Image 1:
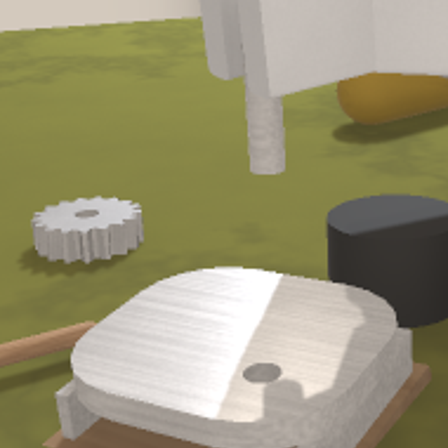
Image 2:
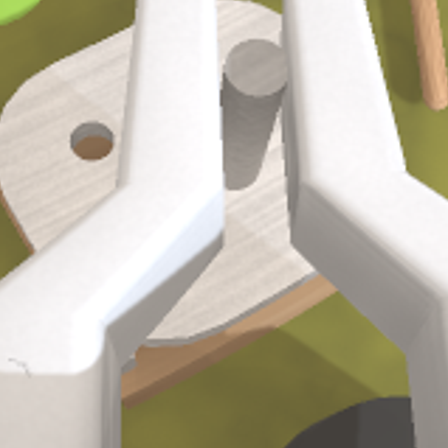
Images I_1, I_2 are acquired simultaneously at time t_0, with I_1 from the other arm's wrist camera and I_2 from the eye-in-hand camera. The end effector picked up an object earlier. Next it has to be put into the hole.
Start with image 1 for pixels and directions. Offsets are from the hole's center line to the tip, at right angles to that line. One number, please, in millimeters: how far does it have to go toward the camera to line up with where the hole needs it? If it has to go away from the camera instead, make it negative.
+27.7 mm
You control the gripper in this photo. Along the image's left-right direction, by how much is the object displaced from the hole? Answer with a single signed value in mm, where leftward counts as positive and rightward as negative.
-4.9 mm
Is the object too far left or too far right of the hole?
right
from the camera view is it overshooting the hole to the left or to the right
to the right
